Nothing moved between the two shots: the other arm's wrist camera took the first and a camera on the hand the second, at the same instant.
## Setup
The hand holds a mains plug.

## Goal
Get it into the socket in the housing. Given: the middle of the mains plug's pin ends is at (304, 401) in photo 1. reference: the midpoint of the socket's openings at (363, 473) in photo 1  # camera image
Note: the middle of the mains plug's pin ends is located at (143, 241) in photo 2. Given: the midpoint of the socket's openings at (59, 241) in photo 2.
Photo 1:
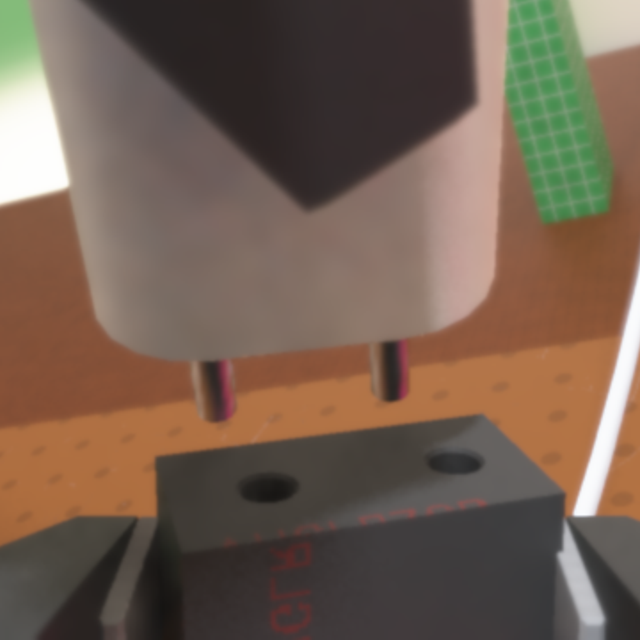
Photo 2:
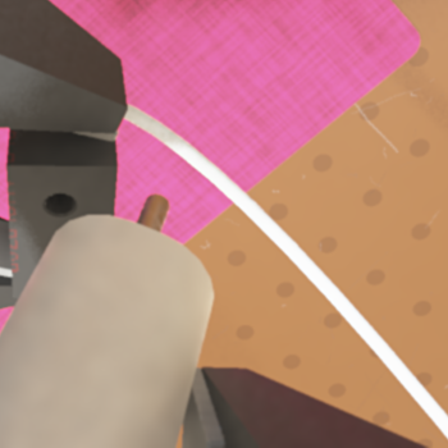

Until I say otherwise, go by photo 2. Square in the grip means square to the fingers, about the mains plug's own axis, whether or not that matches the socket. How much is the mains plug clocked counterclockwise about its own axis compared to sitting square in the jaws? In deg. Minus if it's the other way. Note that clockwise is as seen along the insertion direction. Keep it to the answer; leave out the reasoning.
-12

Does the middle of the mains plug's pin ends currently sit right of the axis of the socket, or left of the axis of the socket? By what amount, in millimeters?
Right, 15 mm

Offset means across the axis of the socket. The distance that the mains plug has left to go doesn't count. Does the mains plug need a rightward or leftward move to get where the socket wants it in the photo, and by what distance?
Leftward, 15 mm

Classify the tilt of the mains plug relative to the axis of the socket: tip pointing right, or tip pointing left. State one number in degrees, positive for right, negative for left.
+19

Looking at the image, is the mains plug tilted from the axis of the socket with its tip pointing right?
Yes

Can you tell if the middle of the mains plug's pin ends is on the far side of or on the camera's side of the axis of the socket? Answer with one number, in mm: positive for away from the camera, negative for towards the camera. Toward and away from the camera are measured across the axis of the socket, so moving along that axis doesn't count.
-1

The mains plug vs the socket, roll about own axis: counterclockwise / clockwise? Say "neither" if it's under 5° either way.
Clockwise

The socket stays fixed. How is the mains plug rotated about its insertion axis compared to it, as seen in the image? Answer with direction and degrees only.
clockwise 10 degrees

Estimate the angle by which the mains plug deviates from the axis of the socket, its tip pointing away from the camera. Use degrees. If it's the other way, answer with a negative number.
+10

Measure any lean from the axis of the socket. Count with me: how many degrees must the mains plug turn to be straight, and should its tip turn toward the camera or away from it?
10 degrees, toward the camera.

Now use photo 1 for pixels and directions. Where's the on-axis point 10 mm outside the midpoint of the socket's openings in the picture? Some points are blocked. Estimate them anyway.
(364, 376)

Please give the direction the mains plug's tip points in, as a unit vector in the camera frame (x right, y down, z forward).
[0.03, 0.84, 0.55]

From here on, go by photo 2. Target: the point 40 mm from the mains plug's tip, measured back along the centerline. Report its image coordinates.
(72, 421)

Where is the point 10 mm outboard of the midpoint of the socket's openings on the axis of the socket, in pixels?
(59, 285)

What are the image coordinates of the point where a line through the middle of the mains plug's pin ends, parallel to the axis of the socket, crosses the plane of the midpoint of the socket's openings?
(143, 235)

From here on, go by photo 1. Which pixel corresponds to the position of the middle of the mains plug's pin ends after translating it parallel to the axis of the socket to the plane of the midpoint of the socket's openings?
(304, 414)

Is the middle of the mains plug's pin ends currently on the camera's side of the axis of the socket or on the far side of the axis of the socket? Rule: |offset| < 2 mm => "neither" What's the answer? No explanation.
Far side

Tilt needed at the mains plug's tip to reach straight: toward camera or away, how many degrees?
Toward, 21°
